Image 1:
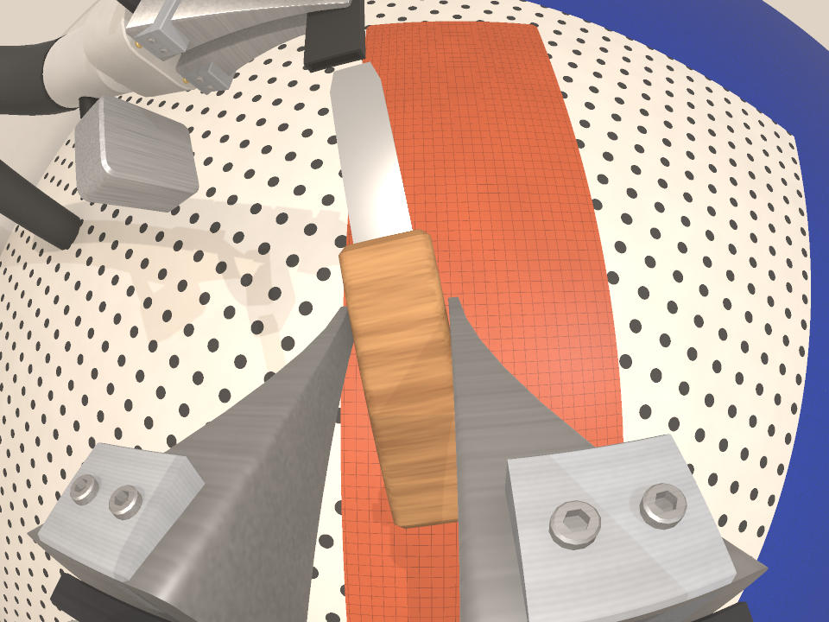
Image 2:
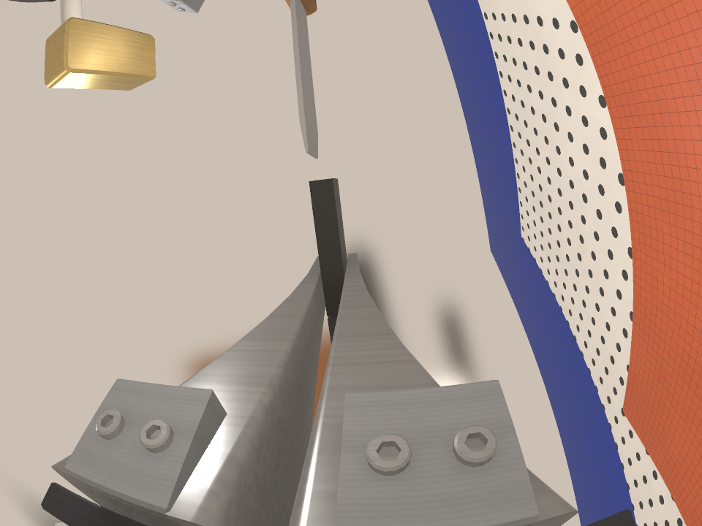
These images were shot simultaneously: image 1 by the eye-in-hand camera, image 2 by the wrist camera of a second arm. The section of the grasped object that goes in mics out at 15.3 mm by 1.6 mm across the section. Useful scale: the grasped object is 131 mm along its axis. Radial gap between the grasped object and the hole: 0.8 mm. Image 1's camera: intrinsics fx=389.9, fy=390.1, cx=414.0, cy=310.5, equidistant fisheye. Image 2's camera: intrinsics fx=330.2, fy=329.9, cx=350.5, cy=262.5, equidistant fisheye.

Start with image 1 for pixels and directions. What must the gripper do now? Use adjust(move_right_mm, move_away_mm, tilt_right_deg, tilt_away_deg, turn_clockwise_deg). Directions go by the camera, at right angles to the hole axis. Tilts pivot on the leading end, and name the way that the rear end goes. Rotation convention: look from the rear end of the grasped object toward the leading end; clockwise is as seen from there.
adjust(-5.5, 5.8, -6, 3, -6)
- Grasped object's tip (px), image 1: (352, 67)
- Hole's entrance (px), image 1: (334, 60)
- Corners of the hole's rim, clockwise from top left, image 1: (308, 64), (357, 51), (361, 57), (312, 70)
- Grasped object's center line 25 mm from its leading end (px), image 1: (363, 133)
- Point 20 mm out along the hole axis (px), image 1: (334, 110)
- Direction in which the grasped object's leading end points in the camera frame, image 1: [-0.19, -0.98, 0.06]
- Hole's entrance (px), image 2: (324, 179)
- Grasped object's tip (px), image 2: (312, 155)
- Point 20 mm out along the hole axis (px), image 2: (316, 107)
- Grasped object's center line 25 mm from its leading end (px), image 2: (304, 78)
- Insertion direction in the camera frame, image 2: [0.11, 0.96, 0.25]
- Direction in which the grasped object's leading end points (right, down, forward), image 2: [0.11, 0.99, 0.13]
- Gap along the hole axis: 8 mm
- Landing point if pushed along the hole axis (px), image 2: (315, 181)
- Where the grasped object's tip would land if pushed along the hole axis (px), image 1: (351, 49)
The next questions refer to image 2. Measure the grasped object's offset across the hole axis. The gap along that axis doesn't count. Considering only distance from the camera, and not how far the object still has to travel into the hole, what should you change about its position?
Move it closer to the camera
